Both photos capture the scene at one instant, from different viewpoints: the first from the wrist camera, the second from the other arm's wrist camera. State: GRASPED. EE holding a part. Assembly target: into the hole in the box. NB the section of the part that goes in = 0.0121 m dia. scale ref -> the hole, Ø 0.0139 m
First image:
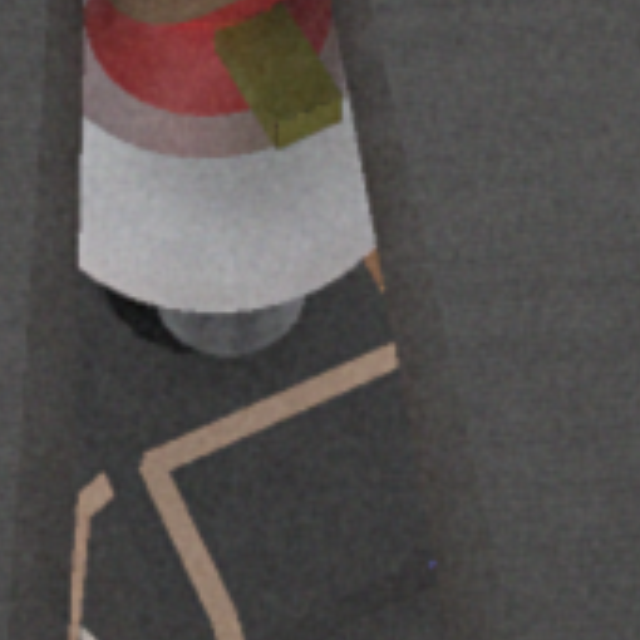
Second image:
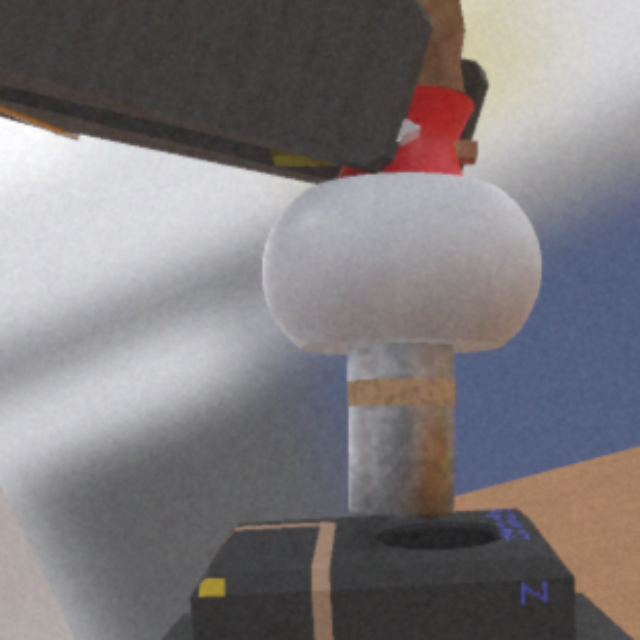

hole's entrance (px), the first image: (185, 266)
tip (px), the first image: (229, 286)
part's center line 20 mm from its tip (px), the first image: (217, 143)
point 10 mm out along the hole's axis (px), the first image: (195, 198)
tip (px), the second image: (401, 514)
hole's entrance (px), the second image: (440, 534)
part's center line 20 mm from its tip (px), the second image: (401, 339)
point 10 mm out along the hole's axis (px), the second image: (436, 450)
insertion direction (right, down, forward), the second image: [0.06, 0.98, 0.19]
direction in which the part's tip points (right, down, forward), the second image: [0.01, 1.00, 0.07]
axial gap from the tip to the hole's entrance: 3.0 mm
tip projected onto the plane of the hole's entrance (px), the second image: (403, 539)
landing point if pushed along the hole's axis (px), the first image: (225, 306)

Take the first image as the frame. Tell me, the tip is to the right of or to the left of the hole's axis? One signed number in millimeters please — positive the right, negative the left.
3.7

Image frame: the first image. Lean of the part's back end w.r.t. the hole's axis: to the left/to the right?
left

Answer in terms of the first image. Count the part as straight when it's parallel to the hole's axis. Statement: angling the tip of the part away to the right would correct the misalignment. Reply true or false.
false

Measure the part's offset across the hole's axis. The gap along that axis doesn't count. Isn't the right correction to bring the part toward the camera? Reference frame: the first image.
No

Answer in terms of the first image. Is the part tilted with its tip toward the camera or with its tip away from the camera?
It's tilted 1.9° with its tip away from the camera.
